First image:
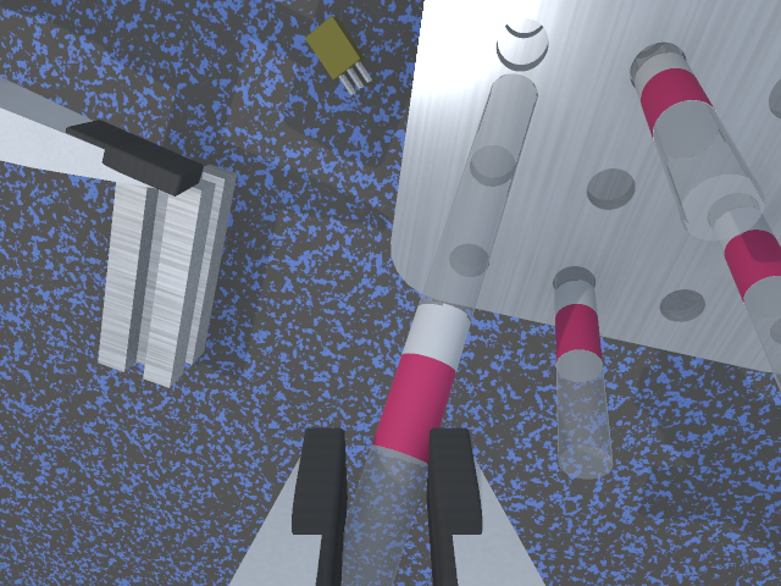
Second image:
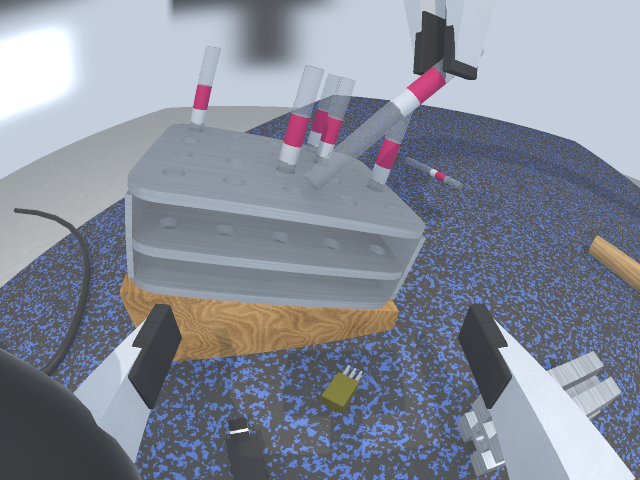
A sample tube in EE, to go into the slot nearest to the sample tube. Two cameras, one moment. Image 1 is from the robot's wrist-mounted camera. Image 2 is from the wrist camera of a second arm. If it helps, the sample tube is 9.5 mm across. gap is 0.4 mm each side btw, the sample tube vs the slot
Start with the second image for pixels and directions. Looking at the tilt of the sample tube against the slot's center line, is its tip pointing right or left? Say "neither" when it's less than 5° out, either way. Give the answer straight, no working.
left
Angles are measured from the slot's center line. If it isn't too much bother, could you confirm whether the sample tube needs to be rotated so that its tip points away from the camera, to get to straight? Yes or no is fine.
Yes
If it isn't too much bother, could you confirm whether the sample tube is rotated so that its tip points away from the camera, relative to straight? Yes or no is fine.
No
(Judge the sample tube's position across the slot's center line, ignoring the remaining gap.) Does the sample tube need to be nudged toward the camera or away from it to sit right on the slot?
Toward it
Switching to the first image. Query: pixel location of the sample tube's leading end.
(515, 89)
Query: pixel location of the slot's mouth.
(522, 45)
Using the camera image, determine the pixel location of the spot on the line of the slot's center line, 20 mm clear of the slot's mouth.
(518, 77)
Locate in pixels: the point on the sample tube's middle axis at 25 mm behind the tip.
(483, 192)
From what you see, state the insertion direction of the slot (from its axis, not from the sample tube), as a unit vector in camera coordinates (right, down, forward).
[0.20, -0.60, 0.77]
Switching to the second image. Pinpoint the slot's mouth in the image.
(293, 190)
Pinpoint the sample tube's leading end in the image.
(311, 183)
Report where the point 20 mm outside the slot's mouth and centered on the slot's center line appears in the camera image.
(305, 149)
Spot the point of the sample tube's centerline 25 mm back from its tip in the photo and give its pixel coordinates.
(353, 146)
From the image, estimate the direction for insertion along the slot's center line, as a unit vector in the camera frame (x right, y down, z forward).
[-0.29, 0.84, 0.47]
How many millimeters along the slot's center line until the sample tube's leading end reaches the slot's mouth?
4.9 mm
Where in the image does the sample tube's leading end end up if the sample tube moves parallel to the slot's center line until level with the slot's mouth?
(308, 192)
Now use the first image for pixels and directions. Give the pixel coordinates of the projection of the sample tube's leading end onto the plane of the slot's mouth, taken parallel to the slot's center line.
(516, 81)
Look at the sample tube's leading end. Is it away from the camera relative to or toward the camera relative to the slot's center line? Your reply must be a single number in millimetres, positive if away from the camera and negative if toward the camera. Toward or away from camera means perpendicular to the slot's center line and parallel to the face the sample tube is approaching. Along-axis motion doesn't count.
7.2
